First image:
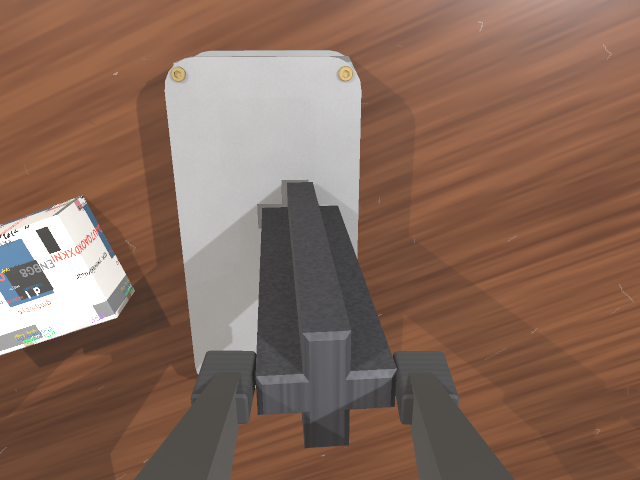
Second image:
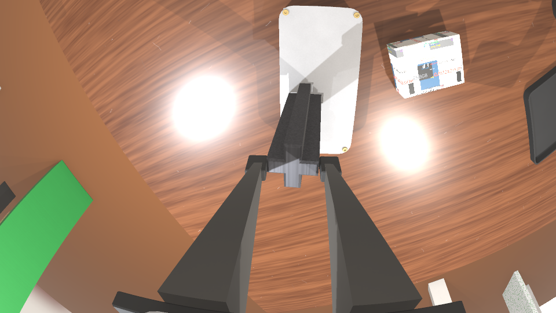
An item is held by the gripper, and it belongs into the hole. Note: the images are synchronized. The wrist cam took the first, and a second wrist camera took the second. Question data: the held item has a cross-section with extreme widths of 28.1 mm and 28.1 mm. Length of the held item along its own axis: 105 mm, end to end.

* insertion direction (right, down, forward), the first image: [0.01, -0.39, 0.92]
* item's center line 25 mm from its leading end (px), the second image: [303, 109]
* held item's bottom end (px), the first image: [300, 217]
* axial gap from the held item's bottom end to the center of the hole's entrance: 1 mm
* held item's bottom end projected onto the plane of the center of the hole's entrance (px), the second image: [304, 97]
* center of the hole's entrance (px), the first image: [295, 216]
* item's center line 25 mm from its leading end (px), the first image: [304, 242]
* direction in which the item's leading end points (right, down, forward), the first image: [-0.08, -0.37, 0.92]
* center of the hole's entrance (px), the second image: [307, 97]
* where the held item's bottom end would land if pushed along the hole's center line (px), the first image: [300, 216]
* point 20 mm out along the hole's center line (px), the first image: [292, 236]
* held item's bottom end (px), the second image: [304, 98]
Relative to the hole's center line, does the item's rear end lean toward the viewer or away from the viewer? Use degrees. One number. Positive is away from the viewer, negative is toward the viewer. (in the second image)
0
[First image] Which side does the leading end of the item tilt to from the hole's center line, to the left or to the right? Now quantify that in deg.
5 deg left
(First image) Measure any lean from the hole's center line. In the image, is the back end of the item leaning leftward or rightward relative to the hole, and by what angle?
Rightward, 5°
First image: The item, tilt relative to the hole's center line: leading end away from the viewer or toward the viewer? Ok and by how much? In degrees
2 deg away
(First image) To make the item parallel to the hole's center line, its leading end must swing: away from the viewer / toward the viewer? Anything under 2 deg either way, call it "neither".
neither
